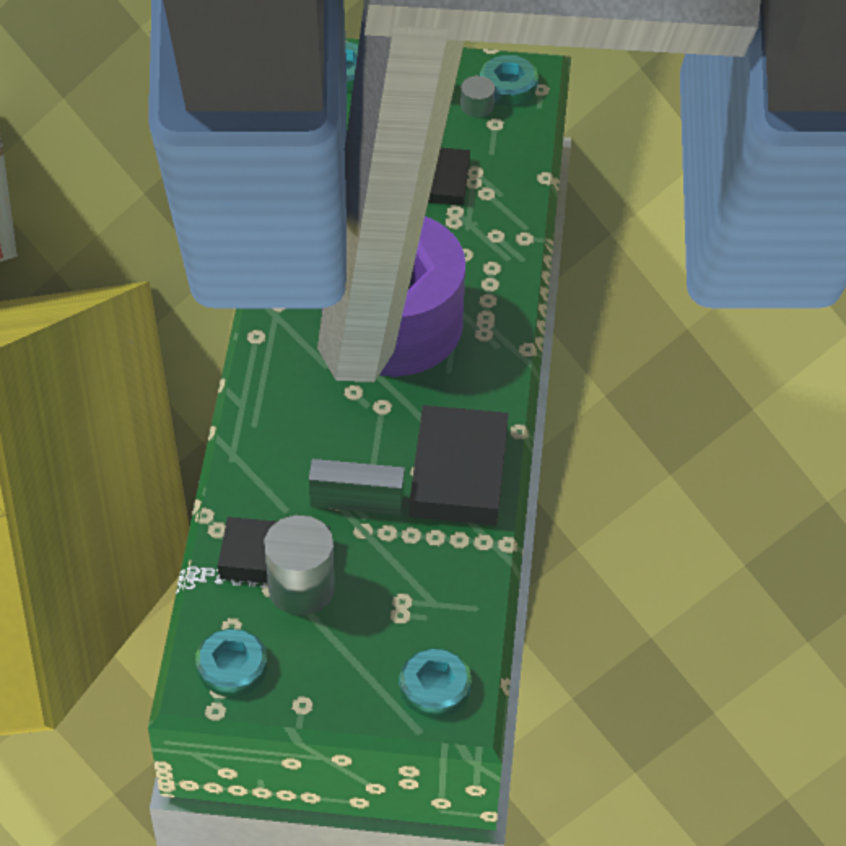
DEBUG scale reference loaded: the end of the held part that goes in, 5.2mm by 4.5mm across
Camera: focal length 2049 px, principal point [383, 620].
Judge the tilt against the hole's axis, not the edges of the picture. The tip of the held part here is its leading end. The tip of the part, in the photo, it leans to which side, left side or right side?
left
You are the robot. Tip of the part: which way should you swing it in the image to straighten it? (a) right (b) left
a
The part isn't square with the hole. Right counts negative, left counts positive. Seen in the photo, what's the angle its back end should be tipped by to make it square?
4.7°
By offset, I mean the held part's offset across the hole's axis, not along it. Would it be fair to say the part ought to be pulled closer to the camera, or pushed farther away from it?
pushed
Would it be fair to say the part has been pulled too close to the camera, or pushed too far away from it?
pulled
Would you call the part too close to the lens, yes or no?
Yes
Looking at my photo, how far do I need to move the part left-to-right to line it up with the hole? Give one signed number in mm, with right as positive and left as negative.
+2.8 mm
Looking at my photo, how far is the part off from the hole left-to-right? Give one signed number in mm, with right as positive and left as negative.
-2.8 mm
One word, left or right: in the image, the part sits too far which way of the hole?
left
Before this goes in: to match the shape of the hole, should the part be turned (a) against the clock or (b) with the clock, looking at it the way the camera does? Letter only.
b
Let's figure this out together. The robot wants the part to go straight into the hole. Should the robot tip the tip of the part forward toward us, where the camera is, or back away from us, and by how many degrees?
Forward toward us, 18.3 degrees.
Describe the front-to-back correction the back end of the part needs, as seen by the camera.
Leaning away from the camera
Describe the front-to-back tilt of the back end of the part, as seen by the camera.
Leaning toward the camera
